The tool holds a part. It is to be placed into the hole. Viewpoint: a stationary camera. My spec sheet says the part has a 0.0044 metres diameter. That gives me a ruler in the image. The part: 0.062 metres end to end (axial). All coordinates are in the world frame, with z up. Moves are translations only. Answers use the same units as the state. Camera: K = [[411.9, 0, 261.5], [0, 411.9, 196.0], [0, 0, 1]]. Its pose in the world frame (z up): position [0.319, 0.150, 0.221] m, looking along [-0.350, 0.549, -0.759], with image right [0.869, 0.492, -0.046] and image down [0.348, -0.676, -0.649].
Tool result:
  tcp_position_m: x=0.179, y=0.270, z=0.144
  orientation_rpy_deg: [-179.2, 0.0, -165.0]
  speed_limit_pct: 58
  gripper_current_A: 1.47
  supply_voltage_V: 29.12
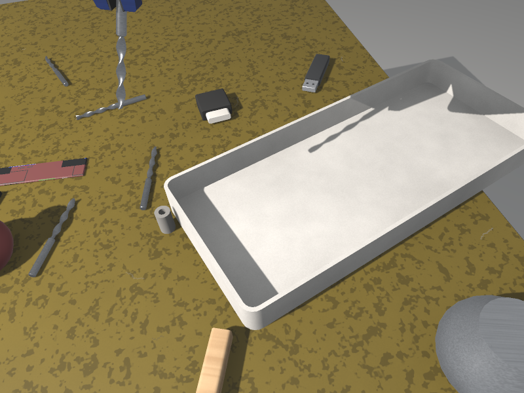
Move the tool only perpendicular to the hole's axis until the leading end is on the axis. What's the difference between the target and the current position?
x=0.000, y=0.002, z=0.000
